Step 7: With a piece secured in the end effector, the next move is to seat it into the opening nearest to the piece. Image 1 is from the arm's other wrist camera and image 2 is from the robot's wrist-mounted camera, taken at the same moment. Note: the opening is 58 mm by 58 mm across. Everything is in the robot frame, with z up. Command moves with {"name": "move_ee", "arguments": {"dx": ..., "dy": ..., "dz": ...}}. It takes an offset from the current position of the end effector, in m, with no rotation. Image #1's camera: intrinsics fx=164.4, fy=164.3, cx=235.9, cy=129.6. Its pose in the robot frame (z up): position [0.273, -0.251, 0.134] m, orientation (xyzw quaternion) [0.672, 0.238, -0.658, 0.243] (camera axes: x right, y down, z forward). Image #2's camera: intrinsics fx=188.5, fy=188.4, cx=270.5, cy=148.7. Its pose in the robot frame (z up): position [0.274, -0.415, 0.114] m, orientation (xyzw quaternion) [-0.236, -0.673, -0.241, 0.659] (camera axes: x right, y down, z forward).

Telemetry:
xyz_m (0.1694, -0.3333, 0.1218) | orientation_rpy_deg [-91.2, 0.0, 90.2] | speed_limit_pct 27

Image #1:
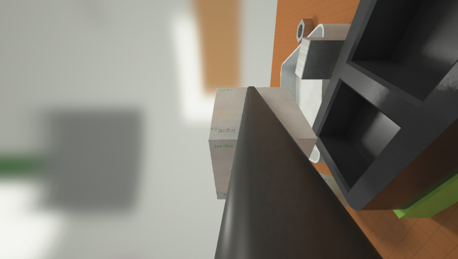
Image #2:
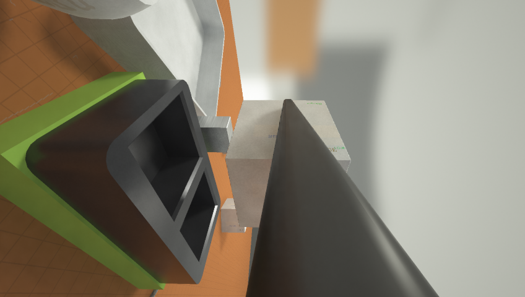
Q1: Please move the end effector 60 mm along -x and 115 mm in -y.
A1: {"name": "move_ee", "arguments": {"dx": -0.0600, "dy": -0.1150, "dz": 0.0000}}
